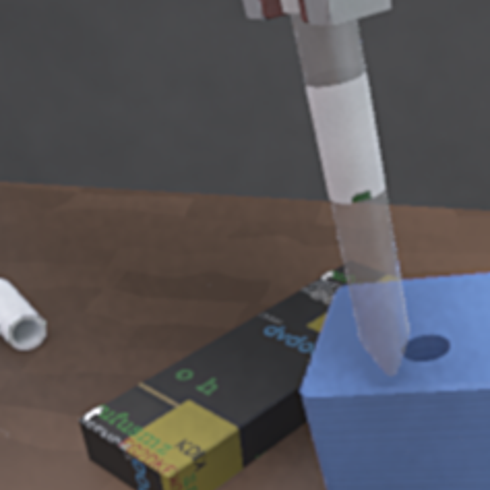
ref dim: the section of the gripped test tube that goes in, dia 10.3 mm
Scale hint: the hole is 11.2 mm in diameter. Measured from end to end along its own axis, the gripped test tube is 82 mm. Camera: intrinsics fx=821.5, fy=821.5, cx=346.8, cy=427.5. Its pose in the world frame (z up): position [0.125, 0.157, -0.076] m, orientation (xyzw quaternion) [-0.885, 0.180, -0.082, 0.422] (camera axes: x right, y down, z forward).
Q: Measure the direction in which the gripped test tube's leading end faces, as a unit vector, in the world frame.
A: [0.16, -0.10, -0.98]
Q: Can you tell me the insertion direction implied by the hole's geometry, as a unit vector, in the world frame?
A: [0.15, -0.09, -0.98]
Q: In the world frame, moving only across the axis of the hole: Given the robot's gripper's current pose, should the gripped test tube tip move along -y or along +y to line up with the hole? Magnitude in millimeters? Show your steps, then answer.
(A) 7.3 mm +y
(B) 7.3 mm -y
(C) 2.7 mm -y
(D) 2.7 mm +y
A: Move right ≈ 8.2 mm, along [0.92, -0.35, 0.17]
Move to the far side ≈ 10.9 mm, along [0.36, 0.93, -0.03]
y: 8.2 × -0.35 + 10.9 × 0.93 = 7.3 mm
Answer: A
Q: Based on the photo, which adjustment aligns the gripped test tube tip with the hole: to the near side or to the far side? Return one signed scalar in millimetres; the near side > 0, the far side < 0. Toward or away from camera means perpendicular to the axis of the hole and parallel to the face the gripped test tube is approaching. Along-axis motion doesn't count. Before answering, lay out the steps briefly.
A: Leading end at (391, 372), hole at (425, 347)
Gap along the axis ≈ 2.3 mm
Pushed straight in, it lands at (393, 381)
Its miss has a component of 27.5 px to the near side
Scale that way ≈ 2.51 px/mm
Offset = 27.5 / 2.51 = 11.0 mm
Answer: -11.0
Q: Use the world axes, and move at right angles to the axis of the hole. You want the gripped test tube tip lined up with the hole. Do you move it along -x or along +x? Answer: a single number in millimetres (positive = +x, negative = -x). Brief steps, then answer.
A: Move right ≈ 8.2 mm, along [0.92, -0.35, 0.17]
Move to the far side ≈ 10.9 mm, along [0.36, 0.93, -0.03]
x: 8.2 × 0.92 + 10.9 × 0.36 = 11.5 mm
Answer: +11.5
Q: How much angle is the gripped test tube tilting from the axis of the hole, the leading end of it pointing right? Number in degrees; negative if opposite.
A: +1
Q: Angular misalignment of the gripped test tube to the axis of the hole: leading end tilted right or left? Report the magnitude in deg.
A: Right, 1°
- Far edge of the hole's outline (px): (423, 335)
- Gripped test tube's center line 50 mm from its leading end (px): (347, 138)
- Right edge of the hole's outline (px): (450, 343)
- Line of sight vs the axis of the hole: 58°
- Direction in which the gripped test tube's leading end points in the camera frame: [0.19, 0.78, 0.60]
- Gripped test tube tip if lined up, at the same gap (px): (424, 339)
